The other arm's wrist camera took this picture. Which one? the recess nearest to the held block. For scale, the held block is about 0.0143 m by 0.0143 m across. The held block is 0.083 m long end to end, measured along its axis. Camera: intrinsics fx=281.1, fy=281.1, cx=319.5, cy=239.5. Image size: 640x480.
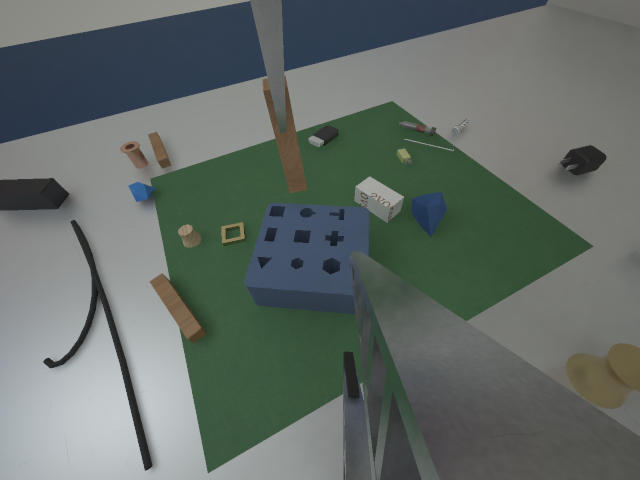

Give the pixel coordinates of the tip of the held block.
(297, 186)
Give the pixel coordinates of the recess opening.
(302, 236)
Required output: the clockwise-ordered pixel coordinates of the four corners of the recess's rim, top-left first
(295, 229), (310, 230), (308, 243), (293, 242)
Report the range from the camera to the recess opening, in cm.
28.1 cm
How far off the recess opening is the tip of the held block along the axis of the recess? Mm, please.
62 mm
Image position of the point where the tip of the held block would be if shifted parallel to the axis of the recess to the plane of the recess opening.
(304, 232)
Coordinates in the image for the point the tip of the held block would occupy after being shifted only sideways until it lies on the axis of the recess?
(294, 189)
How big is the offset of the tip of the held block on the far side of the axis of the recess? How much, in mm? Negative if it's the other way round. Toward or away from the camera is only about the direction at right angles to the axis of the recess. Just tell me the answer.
4
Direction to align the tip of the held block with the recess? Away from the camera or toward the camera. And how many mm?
toward, 4 mm
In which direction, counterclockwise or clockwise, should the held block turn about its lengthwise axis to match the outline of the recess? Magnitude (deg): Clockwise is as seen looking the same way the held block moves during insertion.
clockwise, 15°
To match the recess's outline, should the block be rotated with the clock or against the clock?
with
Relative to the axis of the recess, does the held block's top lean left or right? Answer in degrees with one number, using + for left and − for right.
3
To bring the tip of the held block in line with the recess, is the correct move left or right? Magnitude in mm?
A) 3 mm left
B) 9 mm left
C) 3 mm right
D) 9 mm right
A
